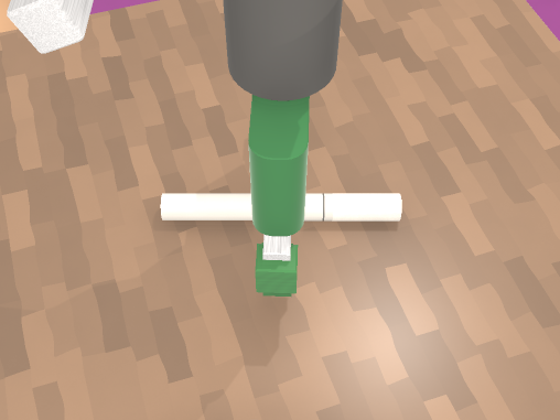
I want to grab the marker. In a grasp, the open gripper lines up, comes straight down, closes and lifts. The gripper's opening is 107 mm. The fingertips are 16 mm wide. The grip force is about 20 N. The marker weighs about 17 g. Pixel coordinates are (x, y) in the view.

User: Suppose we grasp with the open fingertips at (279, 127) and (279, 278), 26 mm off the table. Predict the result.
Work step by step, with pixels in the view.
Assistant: Way in: clear.
Between the pads: nothing. They close 10 mm short of it.
Answer: The fingers miss it, and close on air.
